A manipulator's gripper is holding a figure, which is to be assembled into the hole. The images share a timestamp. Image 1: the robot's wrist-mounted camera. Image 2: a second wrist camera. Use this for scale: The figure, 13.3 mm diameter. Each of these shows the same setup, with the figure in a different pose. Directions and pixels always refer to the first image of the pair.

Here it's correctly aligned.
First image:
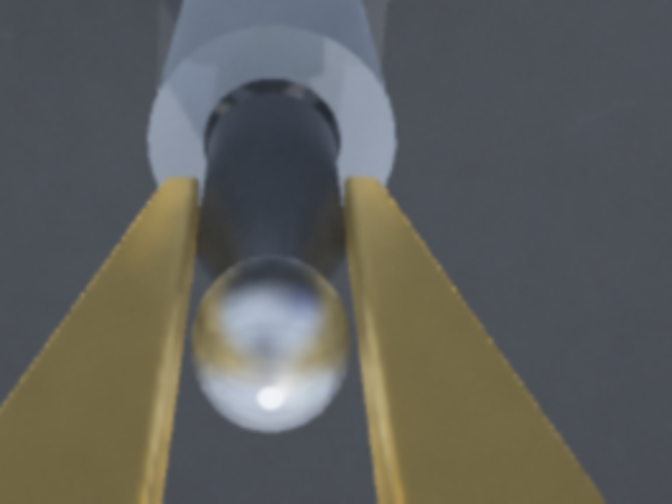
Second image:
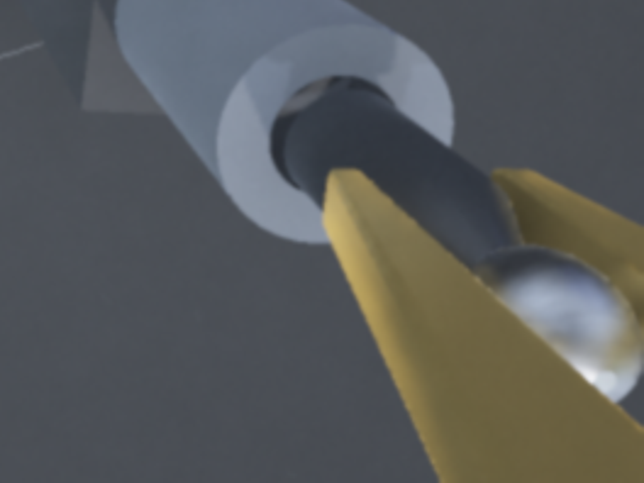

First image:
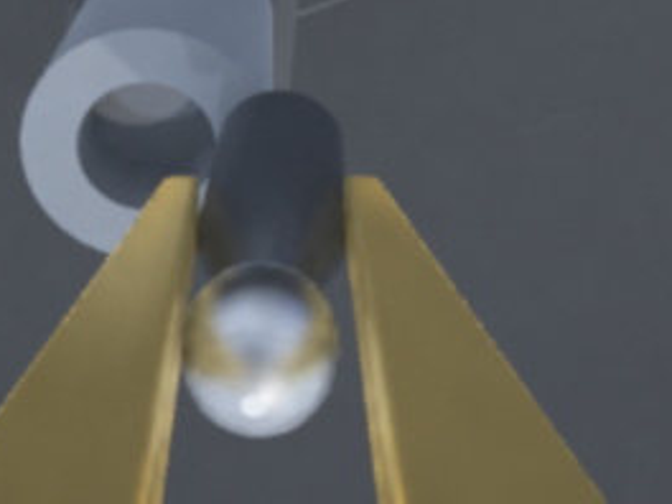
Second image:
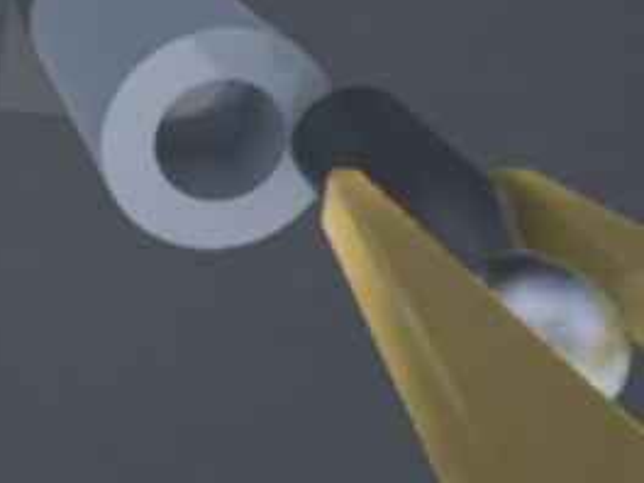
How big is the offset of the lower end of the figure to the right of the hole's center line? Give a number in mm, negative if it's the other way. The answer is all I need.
14.0

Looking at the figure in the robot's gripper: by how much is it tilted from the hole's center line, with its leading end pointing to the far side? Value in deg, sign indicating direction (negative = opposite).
-2
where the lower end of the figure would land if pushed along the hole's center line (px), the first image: (280, 143)

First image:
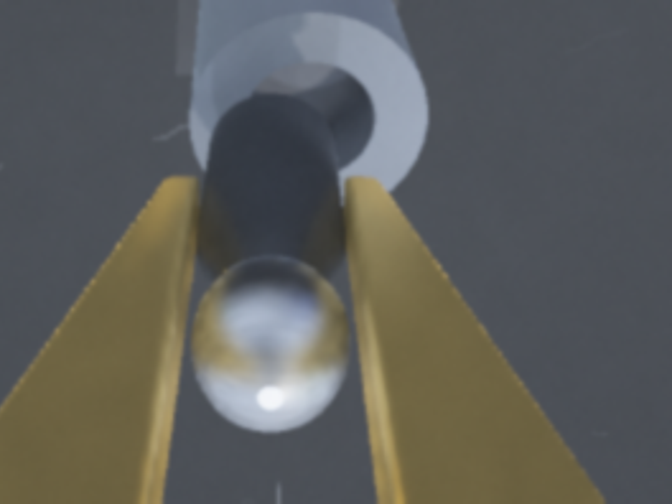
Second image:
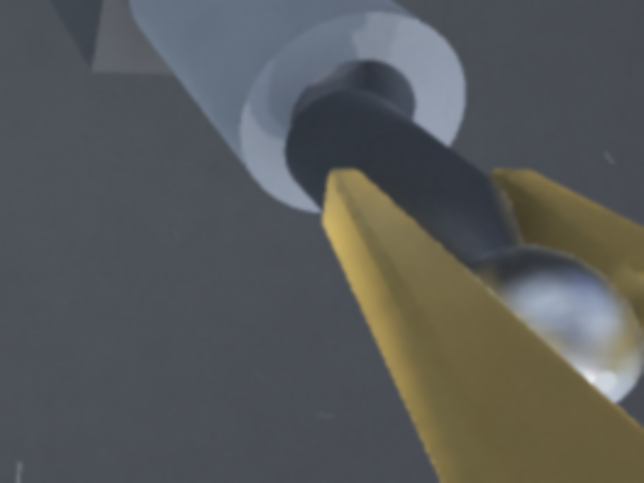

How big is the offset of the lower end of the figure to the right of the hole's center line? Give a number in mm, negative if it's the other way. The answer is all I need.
-4.3

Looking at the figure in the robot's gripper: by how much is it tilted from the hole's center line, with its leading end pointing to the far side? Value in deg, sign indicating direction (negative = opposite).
6
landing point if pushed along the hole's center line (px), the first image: (270, 122)

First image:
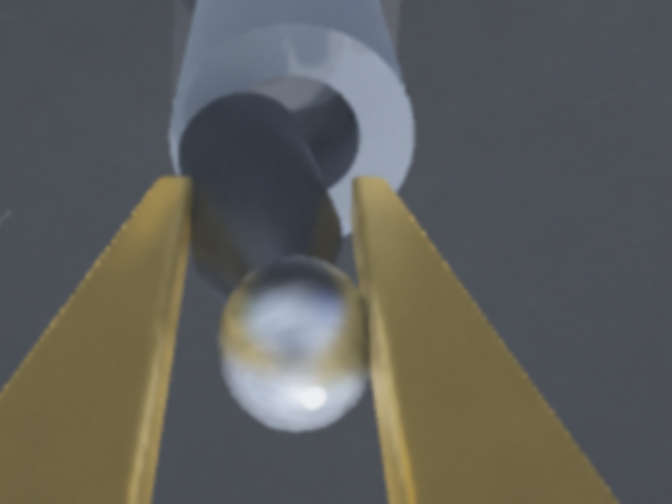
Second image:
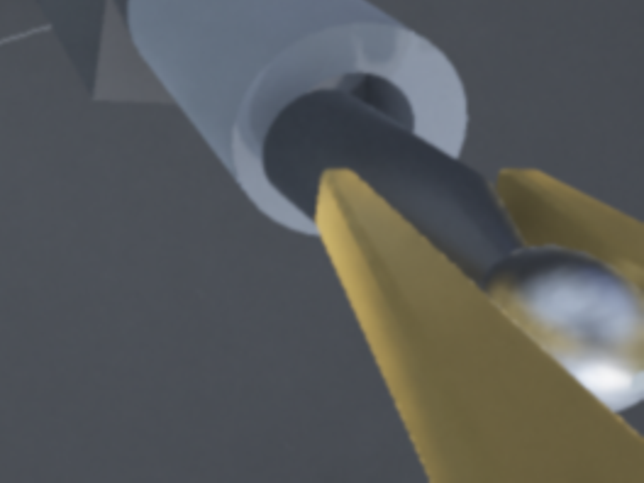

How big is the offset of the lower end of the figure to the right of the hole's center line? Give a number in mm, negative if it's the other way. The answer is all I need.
-5.4

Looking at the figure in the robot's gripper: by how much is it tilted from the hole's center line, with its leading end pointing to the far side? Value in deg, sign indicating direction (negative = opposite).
1
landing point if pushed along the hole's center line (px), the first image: (241, 136)

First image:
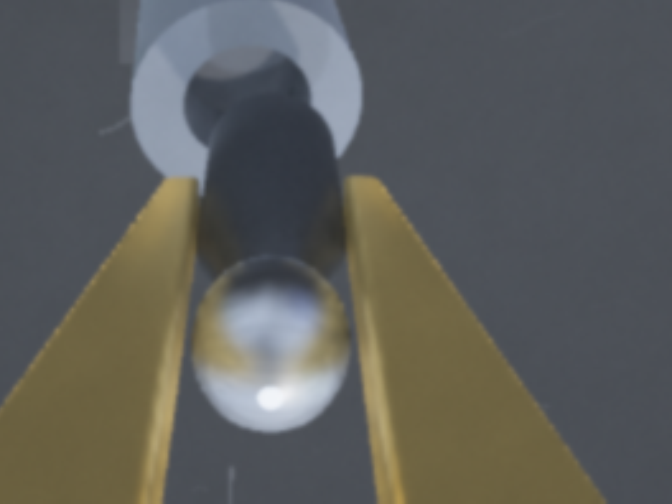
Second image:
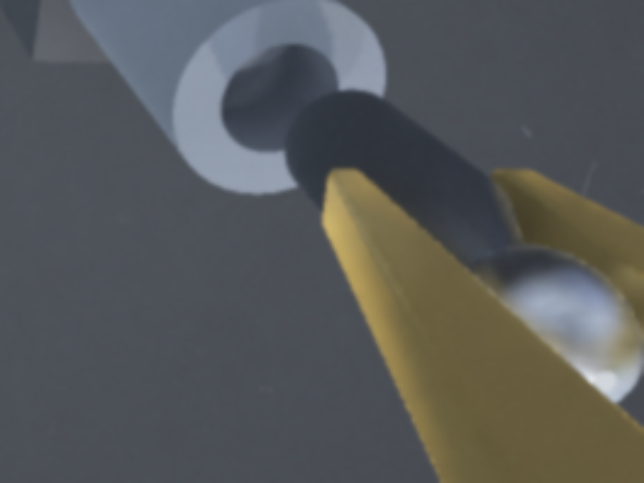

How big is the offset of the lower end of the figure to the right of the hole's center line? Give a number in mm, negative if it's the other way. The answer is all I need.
1.9

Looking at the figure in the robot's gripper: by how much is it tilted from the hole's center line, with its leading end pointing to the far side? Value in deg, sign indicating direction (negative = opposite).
7
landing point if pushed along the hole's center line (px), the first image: (264, 103)
